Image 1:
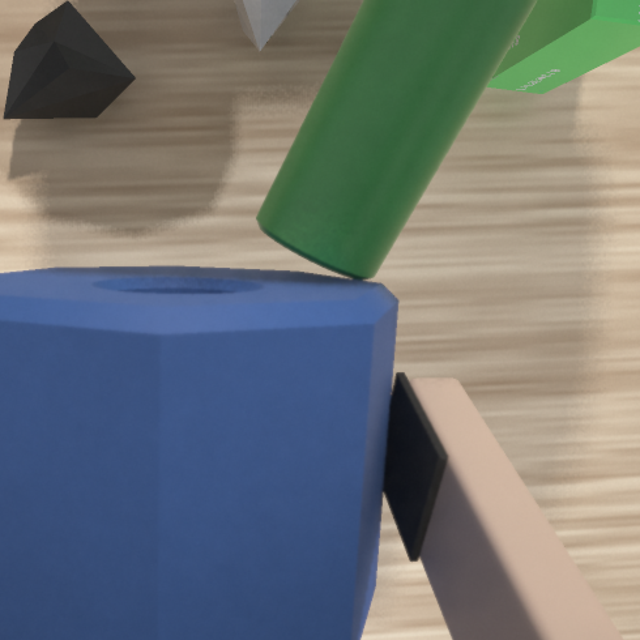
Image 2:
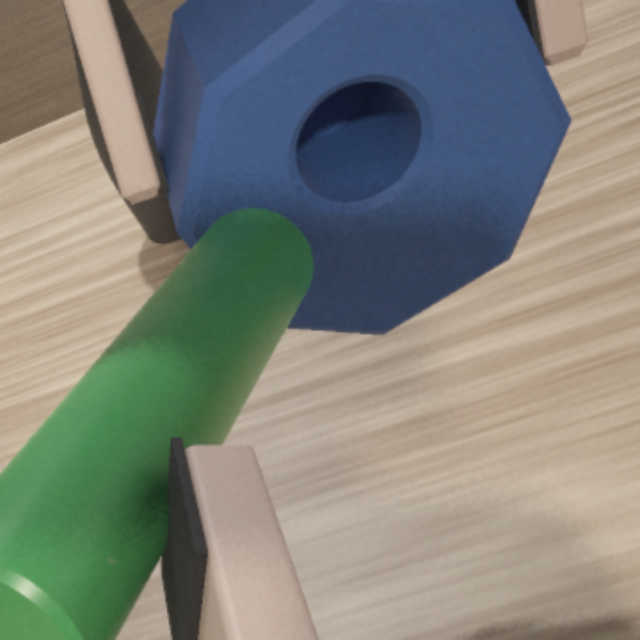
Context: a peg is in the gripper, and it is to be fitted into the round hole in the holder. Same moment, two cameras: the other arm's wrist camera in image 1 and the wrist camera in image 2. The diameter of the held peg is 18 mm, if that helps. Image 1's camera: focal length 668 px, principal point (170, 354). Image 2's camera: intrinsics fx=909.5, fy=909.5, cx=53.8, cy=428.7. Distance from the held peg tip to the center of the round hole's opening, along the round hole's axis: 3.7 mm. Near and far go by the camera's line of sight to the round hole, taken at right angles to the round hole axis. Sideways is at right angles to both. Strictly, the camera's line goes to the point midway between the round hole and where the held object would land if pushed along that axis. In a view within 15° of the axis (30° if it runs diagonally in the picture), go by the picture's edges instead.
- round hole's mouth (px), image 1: (177, 284)
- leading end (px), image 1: (312, 251)
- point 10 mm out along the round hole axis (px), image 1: (178, 200)
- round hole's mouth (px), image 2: (360, 147)
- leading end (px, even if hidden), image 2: (256, 262)
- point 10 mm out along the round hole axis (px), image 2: (380, 175)
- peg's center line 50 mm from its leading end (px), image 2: (141, 428)
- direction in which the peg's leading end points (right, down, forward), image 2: [0.43, -0.52, 0.74]
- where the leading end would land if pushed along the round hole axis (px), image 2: (251, 251)
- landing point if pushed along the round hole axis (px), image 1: (310, 278)
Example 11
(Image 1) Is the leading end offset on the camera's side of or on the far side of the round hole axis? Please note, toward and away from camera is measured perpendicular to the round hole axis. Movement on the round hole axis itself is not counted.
far side
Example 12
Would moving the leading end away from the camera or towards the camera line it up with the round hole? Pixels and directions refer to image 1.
towards
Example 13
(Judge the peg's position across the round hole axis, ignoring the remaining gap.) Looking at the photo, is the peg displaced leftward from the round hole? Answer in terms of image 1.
No
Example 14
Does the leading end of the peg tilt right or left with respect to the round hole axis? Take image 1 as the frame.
left
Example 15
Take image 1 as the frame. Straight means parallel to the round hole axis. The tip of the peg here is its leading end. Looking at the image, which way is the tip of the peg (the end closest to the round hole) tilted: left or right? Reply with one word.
left
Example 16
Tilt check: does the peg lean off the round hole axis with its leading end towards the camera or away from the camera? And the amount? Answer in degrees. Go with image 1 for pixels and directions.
away, 9°
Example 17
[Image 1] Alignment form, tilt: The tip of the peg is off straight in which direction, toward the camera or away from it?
The tip is off straight by 9° away from the camera.
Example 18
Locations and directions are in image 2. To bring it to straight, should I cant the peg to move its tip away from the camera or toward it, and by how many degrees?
Tip toward the camera, 18°
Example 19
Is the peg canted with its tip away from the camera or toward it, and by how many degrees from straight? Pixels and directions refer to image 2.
Tip away from the camera, 18°
